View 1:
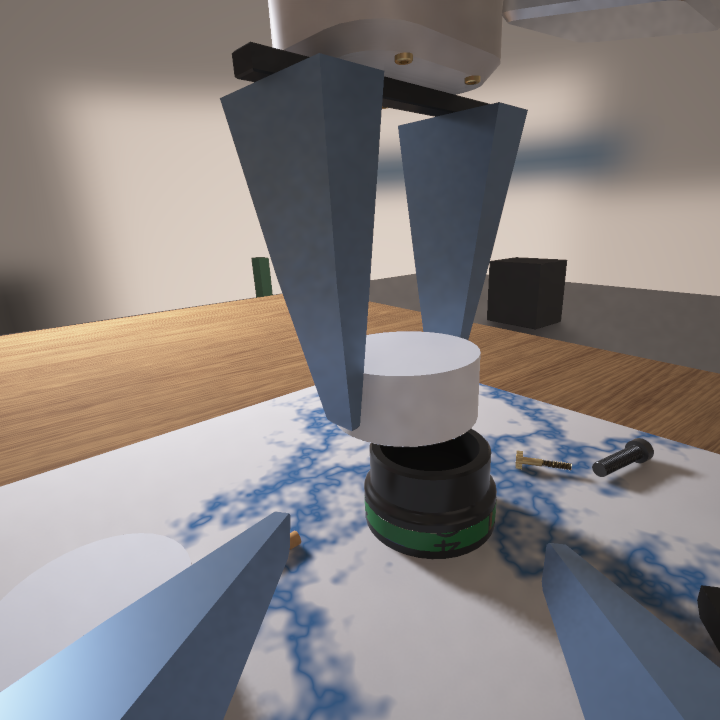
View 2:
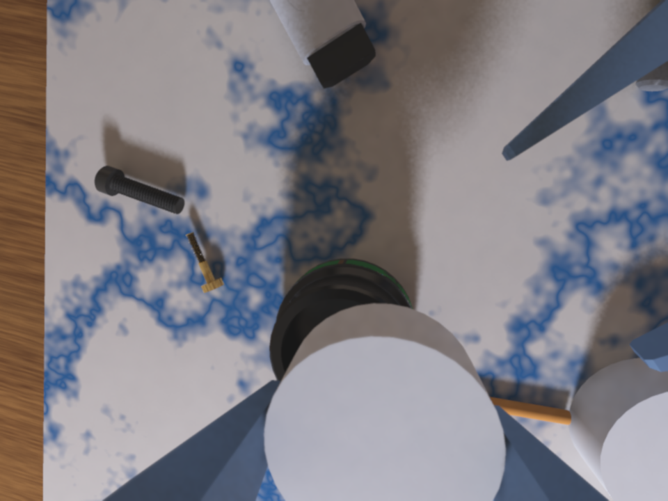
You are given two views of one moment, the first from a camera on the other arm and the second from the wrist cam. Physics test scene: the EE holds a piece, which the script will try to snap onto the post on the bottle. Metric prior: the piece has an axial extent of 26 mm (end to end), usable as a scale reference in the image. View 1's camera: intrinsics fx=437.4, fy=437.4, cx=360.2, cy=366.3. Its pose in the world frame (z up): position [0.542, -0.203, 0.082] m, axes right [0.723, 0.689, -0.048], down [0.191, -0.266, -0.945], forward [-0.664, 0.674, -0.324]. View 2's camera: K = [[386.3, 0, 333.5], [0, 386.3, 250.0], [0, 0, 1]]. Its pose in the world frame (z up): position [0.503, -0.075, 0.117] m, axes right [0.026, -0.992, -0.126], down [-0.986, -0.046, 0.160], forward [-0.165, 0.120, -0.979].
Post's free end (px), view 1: [429, 444]
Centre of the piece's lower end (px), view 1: [404, 411]
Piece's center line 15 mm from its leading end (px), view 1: [403, 376]
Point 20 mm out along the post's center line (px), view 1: [429, 402]
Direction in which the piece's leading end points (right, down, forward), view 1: [0.05, 0.94, 0.32]
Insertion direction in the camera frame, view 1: [0.05, 0.94, 0.32]
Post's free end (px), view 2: [339, 356]
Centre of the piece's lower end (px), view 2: [380, 393]
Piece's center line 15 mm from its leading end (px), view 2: [380, 423]
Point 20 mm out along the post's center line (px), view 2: [331, 383]
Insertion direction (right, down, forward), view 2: [0.13, -0.16, 0.98]
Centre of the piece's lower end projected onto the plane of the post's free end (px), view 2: [381, 363]
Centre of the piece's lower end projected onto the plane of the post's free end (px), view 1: [405, 457]
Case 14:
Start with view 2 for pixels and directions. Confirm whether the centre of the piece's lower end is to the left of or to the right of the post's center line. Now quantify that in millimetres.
15.3 mm right
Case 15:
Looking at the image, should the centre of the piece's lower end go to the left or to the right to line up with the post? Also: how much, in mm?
15.3 mm left
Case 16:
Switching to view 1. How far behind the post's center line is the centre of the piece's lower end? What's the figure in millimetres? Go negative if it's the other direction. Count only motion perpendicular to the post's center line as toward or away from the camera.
-11.4
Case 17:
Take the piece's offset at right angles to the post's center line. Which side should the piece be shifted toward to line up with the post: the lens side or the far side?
the far side
